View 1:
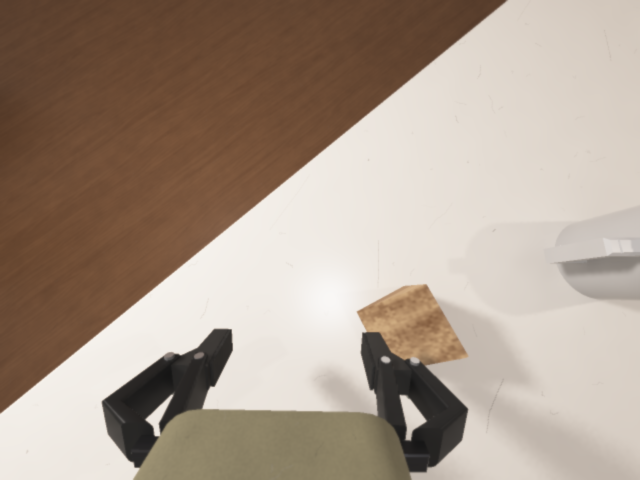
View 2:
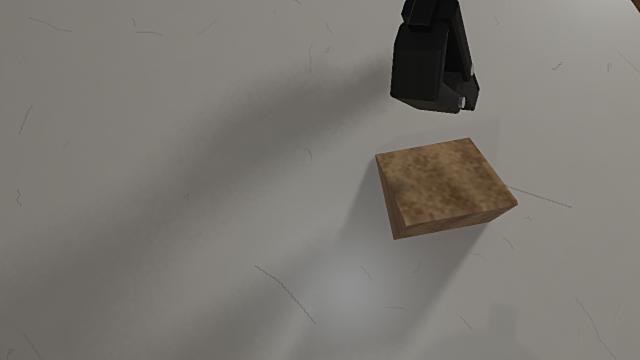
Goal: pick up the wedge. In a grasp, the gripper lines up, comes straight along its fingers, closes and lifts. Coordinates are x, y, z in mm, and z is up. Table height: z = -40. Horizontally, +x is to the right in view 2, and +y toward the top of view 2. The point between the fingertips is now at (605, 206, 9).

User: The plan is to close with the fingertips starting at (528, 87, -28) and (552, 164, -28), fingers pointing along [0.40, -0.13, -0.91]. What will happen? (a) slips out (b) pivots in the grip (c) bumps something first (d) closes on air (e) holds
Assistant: d
